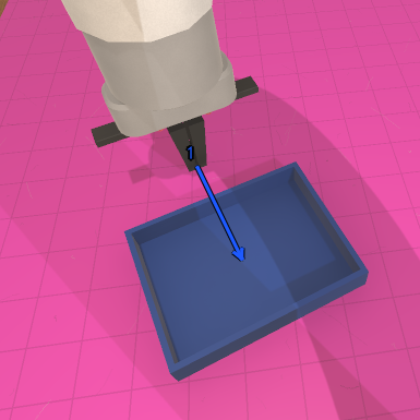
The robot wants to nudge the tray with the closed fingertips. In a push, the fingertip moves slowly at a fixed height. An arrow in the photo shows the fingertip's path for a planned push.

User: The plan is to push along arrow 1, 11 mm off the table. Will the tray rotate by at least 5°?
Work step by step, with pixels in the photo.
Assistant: The push goes from (197, 167) to (241, 258).
In the photo, it goes mostly down.
The center of mass is at (245, 260).
The push's line passes through the center of mass.
Pushing down, through the center of mass, slides it with almost no turn.
Answer: No
